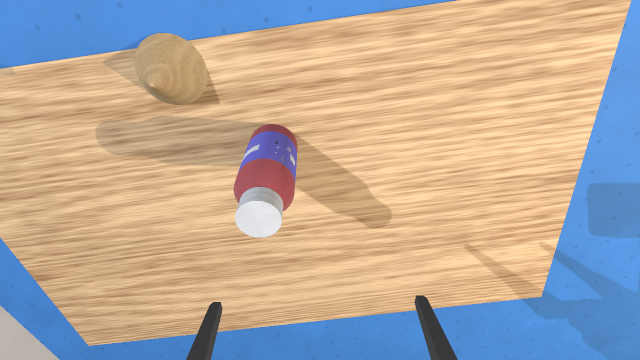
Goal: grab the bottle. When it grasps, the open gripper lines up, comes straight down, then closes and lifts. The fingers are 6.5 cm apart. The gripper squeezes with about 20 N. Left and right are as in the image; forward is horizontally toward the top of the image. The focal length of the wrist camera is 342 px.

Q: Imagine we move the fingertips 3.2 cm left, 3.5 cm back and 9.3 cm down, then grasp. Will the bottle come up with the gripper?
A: Yes.

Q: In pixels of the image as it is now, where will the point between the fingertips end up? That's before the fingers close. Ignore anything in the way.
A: (262, 217)
